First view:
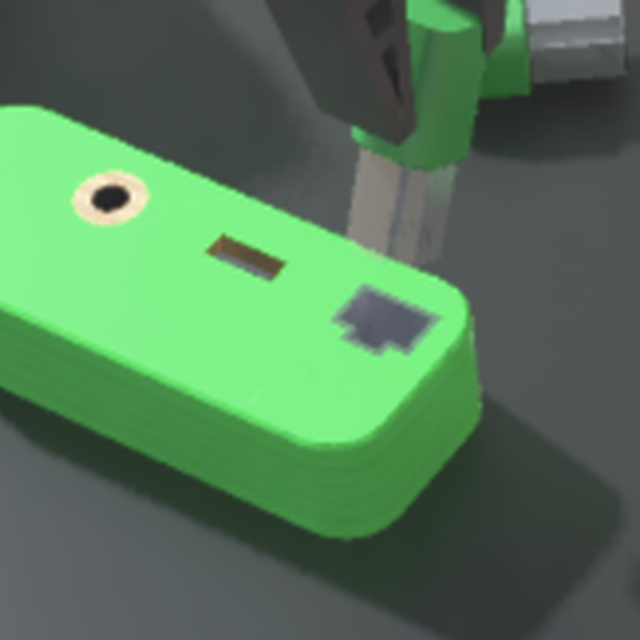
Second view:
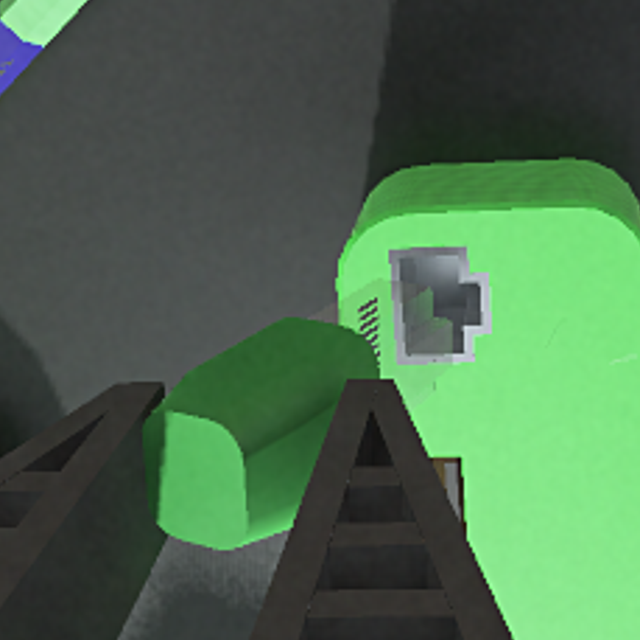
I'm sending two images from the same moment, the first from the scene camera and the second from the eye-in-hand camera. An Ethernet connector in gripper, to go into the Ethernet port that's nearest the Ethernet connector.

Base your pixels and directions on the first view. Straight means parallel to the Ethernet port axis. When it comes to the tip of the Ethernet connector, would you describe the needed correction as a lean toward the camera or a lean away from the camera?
Away
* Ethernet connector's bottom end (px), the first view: (392, 250)
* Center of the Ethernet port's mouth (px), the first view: (385, 319)
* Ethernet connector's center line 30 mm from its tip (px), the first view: (428, 42)
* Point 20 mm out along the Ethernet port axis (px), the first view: (371, 213)
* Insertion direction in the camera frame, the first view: [0.06, 0.52, 0.85]
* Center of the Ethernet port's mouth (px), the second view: (431, 305)
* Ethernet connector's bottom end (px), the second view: (407, 334)
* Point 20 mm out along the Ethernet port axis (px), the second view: (415, 378)
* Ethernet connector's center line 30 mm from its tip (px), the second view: (225, 458)
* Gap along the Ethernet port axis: 12.9 mm
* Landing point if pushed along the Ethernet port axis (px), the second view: (418, 291)
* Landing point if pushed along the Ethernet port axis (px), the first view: (401, 317)
